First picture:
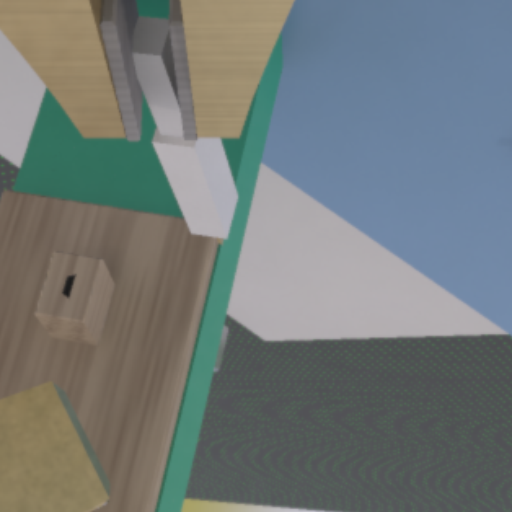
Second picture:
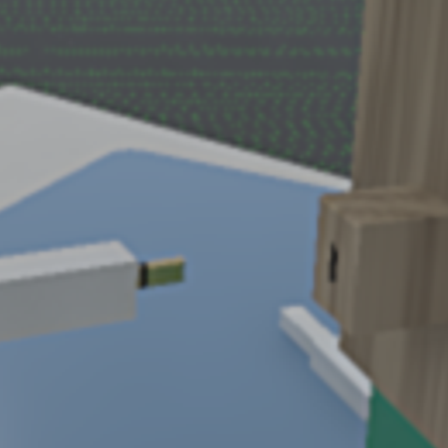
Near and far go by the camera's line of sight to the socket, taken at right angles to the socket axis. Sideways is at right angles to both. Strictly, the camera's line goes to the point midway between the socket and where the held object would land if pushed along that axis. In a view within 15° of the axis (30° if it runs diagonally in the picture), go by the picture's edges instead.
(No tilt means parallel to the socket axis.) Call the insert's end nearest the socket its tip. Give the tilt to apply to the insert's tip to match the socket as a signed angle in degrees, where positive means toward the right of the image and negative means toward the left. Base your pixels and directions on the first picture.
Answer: -4°
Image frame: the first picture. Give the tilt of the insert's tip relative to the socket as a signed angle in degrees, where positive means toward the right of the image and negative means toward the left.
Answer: +4°
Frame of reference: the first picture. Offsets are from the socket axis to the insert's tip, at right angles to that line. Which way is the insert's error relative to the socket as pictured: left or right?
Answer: Right
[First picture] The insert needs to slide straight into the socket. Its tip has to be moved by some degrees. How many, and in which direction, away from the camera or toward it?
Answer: 2 degrees, away from the camera.
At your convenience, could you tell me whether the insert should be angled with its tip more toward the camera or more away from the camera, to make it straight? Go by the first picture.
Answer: Away
